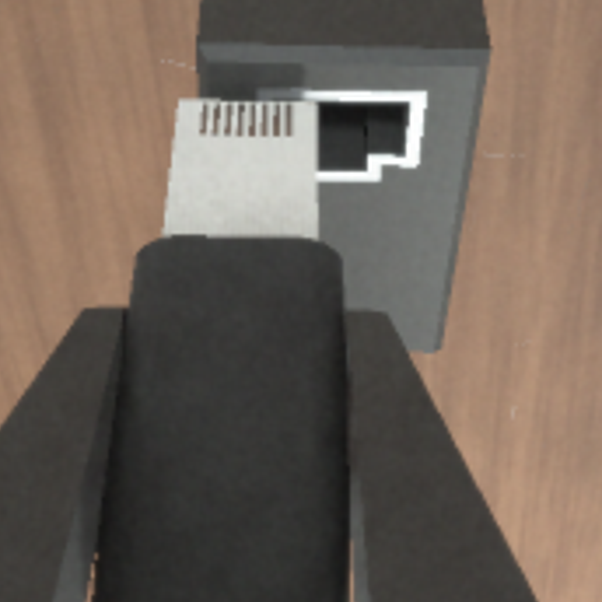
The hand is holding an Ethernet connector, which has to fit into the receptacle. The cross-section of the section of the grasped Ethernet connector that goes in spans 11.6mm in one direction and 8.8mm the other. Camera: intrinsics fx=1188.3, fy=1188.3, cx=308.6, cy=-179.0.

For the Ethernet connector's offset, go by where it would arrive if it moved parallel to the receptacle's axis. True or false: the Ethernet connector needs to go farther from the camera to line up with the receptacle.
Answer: True
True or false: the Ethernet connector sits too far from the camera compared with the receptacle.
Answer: False
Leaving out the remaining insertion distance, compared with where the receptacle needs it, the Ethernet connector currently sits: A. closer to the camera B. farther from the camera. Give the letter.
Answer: A
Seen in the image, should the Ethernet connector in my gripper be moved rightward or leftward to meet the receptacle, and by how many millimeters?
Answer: Rightward, 7.9 mm
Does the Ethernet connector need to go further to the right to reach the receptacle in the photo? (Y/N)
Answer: Y
